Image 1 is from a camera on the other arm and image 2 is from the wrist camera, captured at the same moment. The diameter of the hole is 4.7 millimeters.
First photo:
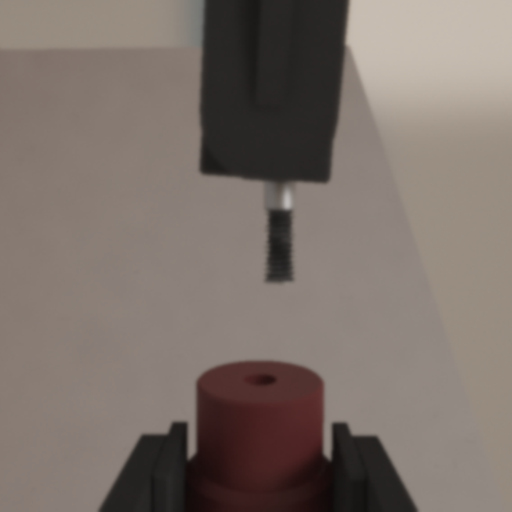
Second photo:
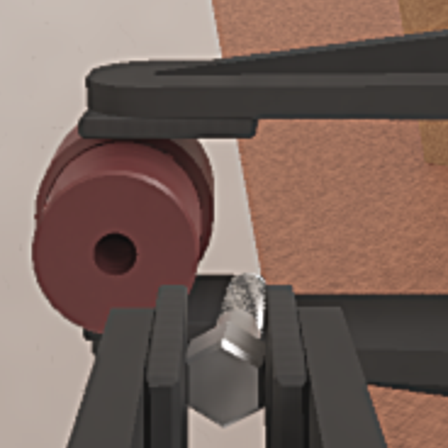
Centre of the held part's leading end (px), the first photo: (279, 282)
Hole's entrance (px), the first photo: (260, 379)
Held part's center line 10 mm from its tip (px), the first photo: (280, 197)
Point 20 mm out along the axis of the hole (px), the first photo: (261, 236)
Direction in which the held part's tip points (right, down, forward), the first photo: [-0.01, 1.00, -0.07]
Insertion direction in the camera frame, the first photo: [-0.01, 1.00, 0.06]
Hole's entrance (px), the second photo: (115, 254)
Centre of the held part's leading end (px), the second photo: (248, 292)
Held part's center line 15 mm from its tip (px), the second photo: (228, 364)
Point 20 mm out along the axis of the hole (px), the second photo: (96, 333)
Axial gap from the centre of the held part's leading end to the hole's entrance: 16.5 mm
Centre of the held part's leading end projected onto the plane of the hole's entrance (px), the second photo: (245, 232)
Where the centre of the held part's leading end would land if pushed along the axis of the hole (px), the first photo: (278, 419)

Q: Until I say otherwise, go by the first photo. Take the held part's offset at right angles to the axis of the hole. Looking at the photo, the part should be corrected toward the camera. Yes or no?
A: No

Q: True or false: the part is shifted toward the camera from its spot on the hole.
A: True

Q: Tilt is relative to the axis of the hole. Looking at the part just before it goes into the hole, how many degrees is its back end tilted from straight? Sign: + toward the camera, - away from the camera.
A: -7°

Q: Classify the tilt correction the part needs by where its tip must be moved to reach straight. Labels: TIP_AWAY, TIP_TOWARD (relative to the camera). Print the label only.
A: TIP_AWAY

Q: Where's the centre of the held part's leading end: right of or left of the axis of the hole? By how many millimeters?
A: Right, 2.3 mm

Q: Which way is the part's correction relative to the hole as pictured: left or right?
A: Left

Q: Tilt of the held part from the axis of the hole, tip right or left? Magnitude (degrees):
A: 0°

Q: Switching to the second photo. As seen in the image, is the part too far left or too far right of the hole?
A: Too far right

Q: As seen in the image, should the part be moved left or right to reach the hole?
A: Left
